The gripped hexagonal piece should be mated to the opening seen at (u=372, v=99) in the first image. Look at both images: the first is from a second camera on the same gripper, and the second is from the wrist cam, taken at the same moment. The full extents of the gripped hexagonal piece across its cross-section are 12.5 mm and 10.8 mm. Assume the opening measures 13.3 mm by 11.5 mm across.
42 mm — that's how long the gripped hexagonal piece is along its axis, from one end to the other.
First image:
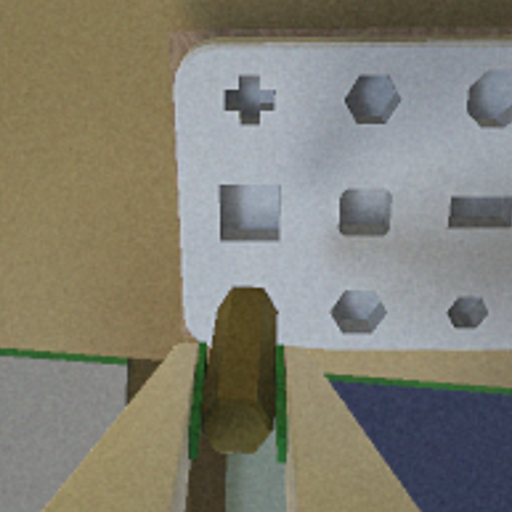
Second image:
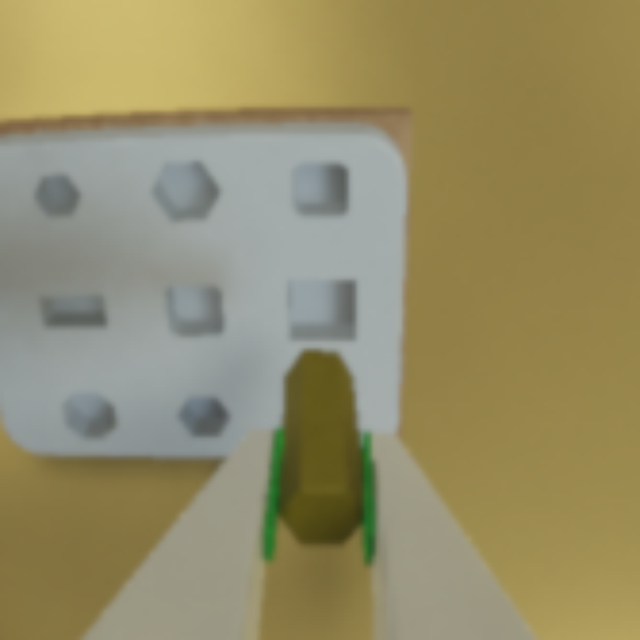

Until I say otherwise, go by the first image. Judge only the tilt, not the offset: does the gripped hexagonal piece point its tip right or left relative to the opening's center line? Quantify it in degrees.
Right, 2°
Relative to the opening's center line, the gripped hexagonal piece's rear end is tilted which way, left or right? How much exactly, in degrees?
Left, 2°
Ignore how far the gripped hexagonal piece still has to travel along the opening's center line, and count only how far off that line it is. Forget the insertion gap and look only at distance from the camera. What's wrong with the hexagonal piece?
Too far from the camera.
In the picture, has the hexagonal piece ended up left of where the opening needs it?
Yes
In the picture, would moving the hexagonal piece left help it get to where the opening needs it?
No
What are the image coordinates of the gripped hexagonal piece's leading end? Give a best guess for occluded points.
x=247, y=308
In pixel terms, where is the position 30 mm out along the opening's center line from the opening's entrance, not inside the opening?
x=393, y=132
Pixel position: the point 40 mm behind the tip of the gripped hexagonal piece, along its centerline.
x=236, y=423
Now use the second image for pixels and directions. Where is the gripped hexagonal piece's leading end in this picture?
x=319, y=374
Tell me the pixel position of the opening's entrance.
x=204, y=416
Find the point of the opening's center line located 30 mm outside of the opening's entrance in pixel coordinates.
x=185, y=492
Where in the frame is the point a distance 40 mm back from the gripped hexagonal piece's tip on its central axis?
x=323, y=512
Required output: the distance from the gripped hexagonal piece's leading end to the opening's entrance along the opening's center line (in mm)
39.5 mm
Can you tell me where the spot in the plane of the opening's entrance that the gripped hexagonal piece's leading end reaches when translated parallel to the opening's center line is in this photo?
x=323, y=284
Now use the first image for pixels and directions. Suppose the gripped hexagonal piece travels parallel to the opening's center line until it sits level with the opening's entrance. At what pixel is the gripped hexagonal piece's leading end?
x=249, y=236
